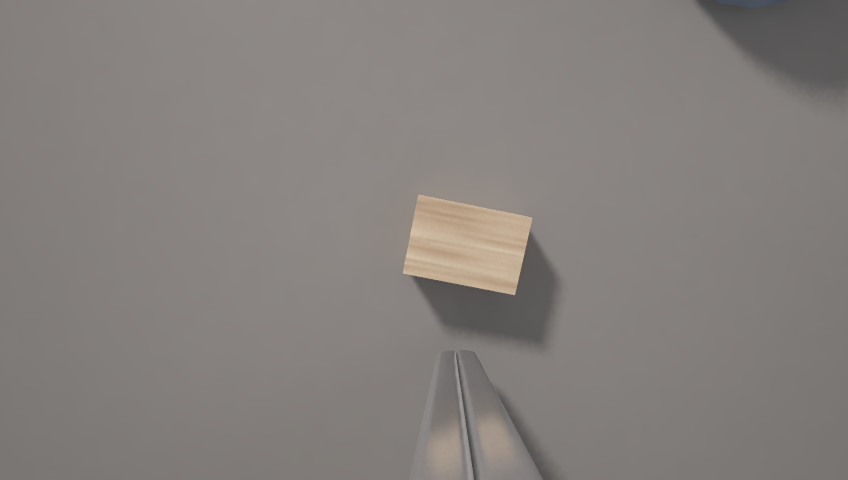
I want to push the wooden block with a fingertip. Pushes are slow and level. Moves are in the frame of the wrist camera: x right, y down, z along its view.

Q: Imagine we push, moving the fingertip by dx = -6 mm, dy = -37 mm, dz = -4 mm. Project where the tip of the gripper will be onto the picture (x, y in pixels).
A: (437, 235)

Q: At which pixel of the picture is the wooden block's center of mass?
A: (464, 242)

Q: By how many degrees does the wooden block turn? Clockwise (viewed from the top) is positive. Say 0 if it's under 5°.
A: 26

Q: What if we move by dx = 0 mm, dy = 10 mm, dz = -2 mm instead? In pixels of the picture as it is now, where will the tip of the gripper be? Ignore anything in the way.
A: (456, 395)

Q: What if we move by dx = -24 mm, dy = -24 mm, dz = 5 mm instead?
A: (377, 275)

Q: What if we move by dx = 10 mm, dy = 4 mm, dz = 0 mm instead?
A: (490, 370)

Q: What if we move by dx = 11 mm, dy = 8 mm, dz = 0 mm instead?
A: (493, 385)
